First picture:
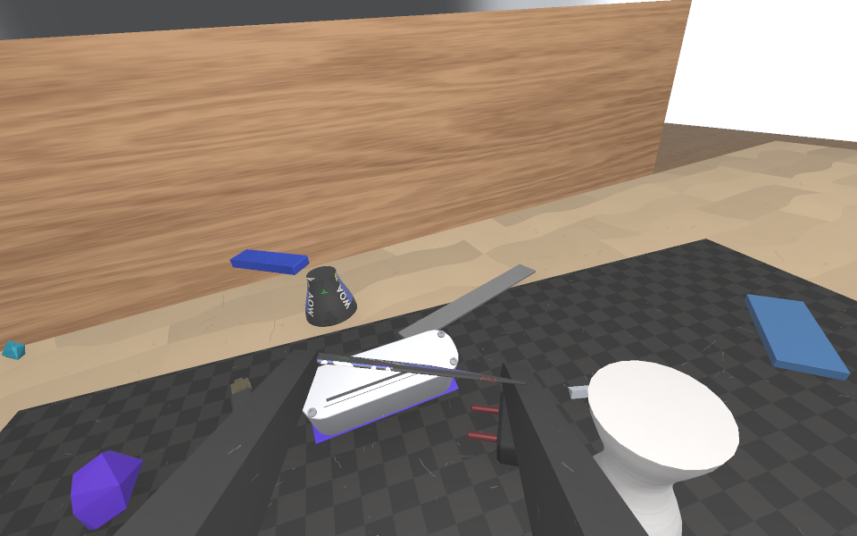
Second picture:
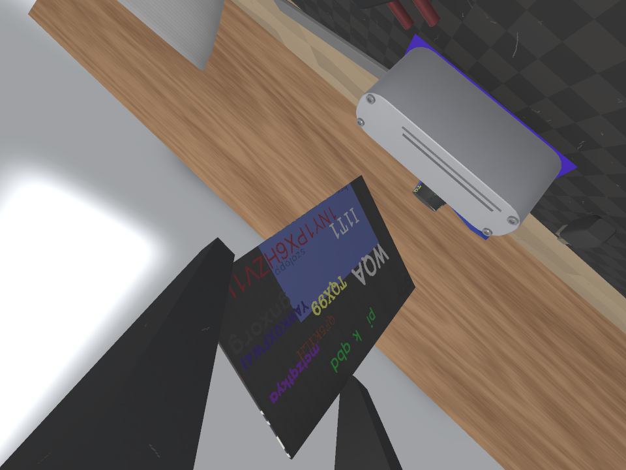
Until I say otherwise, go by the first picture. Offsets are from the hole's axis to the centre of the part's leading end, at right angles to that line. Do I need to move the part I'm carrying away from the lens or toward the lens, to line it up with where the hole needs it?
I need to move it away from the lens.
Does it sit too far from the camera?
No.
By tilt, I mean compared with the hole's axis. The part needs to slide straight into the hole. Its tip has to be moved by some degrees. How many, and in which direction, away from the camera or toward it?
27 degrees, toward the camera.
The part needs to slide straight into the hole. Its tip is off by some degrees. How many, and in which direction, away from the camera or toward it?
27 degrees, away from the camera.
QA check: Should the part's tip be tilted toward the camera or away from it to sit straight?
The tip should be tilted 27° toward the camera.
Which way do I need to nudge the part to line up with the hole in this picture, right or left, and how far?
Left, 3 mm
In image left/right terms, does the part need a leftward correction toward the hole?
Yes
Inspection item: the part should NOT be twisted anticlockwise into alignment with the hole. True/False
False
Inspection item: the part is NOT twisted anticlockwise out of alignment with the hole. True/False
True
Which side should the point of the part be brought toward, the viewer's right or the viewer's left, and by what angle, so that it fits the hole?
The viewer's right, 8°
